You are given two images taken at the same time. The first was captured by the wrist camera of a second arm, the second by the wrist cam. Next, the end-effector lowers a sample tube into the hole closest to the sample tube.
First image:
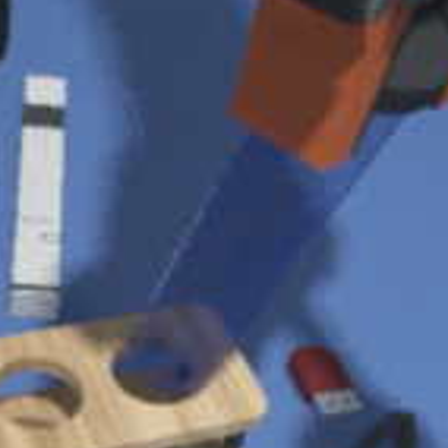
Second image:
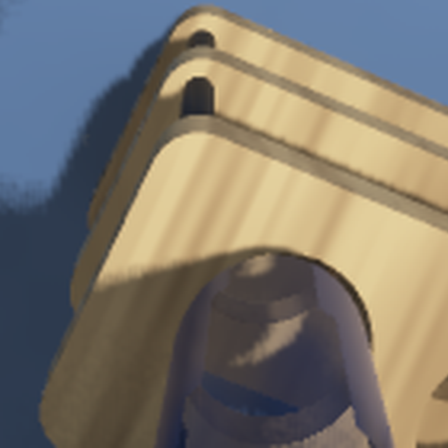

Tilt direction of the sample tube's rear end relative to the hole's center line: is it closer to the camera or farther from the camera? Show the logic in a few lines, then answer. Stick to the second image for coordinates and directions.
Leading end at (270,360)
10 mm back along its center line: (271,395)
If it were straight, that would be at (274,414)
The difference has a component of 18.3 px closer to the camera
At about 8.31 px/mm, that's 18.3 / 8.31 = 2.2 mm
Its rear end leans asin(2.2 / 10) = 13° that way, so its leading end points farther from the camera
=> closer
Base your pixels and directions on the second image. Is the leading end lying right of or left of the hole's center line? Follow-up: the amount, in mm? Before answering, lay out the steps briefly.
Leading end at (270,360), hole at (277,349)
Gap along the axis ≈ 6.5 mm
Pushed straight in, it lands at (268,328)
Its miss has a component of 7.4 px left
Scale that way ≈ 7.48 px/mm
Offset = 7.4 / 7.48 = 1.0 mm
=> left, 1.0 mm
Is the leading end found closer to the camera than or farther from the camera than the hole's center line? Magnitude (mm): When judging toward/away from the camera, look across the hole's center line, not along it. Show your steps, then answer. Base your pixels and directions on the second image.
The second image: leading end at (270,360), hole at (277,349)
The first image: leading end at (170,358), hole at (155,369)
Let g be the gap along the axis, d the offset away from the second image's camera, and s the offset to the right in the second image
s ≈ -1.0 mm
In the second image it looks 1.0 mm out along the axis: 0.54 g + 0.84 d = 1.0
In the first image it looks 3.1 mm across the axis (right is positive): -0.88 d - 0.48 s = 3.1
Solving: g = 6.5 mm, d = -3.0 mm
=> closer, 3.0 mm
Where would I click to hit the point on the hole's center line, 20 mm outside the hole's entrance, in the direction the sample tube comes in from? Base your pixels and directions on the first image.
(168,319)
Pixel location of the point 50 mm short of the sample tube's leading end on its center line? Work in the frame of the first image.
(245,241)
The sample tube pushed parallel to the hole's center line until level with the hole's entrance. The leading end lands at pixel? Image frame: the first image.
(166,373)
